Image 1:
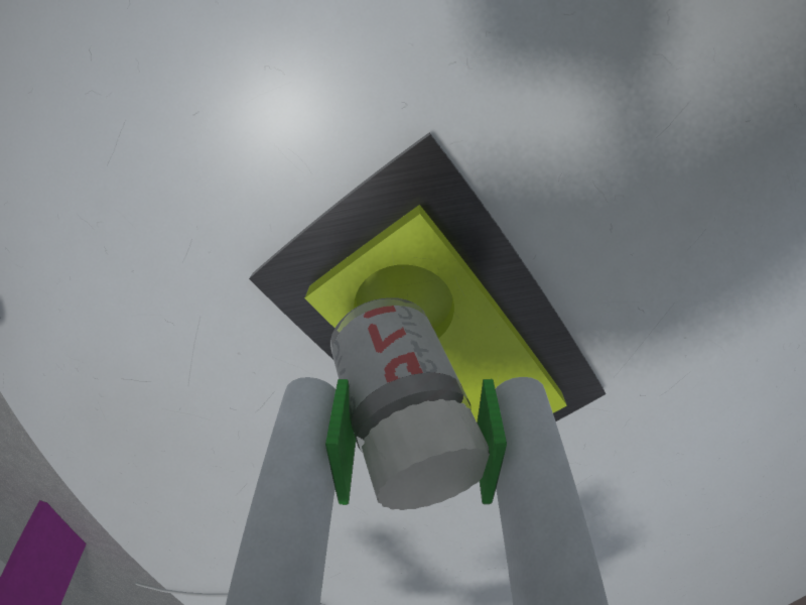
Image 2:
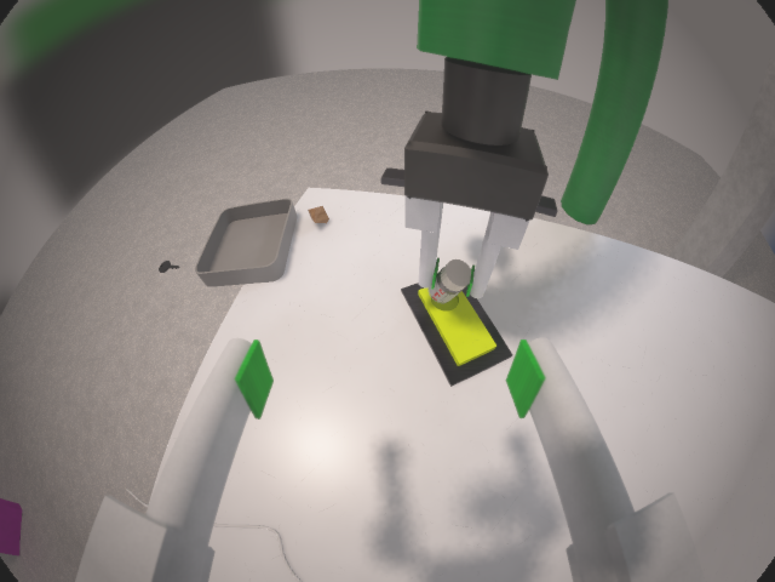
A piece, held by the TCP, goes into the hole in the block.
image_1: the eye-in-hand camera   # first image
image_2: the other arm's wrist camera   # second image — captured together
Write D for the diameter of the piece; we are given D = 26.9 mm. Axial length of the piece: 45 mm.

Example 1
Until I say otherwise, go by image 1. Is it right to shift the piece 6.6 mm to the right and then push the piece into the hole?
Not yet. Tilt the piece's back end 18.7 deg to the left and 8.9 deg nearer to the camera, pivoting on its leading end. Then make that move, and push it straight in.

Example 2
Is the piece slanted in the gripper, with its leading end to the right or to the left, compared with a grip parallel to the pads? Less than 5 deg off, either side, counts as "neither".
Left
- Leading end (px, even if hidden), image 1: [378, 332]
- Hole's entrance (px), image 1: [403, 309]
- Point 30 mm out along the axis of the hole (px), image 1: [402, 379]
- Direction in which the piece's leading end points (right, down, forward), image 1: [-0.31, -0.63, 0.71]
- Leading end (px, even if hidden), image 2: [439, 291]
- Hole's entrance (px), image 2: [445, 298]
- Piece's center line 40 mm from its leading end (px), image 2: [456, 275]
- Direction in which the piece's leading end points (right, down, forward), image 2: [-0.21, 0.35, 0.91]
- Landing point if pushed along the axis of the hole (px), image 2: [438, 297]
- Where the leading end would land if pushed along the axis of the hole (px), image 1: [380, 310]
